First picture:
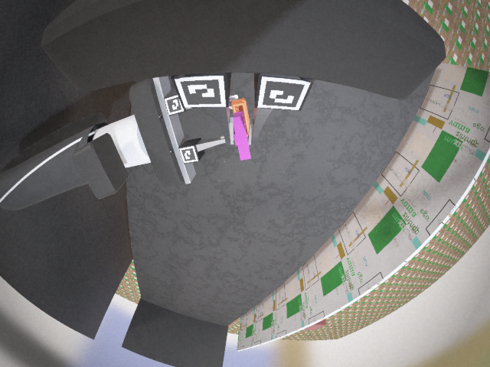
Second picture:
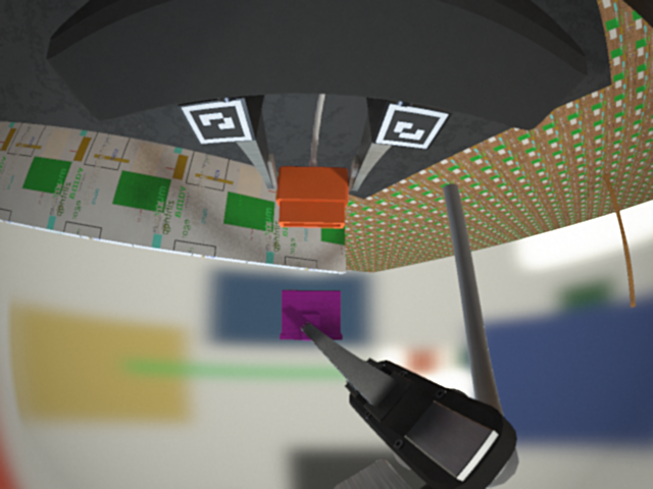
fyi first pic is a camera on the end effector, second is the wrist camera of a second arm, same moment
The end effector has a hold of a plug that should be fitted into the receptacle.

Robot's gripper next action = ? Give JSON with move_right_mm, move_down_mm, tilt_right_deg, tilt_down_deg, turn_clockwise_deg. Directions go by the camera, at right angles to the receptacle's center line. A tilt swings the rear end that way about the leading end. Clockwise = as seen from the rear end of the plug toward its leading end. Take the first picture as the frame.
{"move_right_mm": -0.1, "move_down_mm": 0.1, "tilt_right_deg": 0, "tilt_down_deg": 0, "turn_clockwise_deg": 0}
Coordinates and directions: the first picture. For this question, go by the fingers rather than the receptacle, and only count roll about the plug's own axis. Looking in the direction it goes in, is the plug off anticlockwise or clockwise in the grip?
anticlockwise
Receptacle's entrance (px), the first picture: (241, 120)
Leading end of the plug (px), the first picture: (241, 129)
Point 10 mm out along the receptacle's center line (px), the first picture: (241, 123)
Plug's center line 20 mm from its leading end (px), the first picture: (241, 138)
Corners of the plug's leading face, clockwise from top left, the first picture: (234, 112), (242, 111), (248, 145), (240, 147)
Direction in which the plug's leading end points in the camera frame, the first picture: [-0.02, -0.51, 0.86]
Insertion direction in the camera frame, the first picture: [-0.02, -0.51, 0.86]
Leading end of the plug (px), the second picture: (311, 290)
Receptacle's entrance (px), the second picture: (311, 225)
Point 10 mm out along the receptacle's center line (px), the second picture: (311, 248)
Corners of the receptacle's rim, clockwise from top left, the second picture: (282, 223), (341, 224), (339, 227), (283, 226)
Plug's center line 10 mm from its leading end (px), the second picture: (311, 314)
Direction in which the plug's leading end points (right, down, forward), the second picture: [0.01, -0.99, 0.15]
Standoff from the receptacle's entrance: 28 mm
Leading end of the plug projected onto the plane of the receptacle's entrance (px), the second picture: (312, 225)
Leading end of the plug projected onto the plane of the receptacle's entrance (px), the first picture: (241, 120)
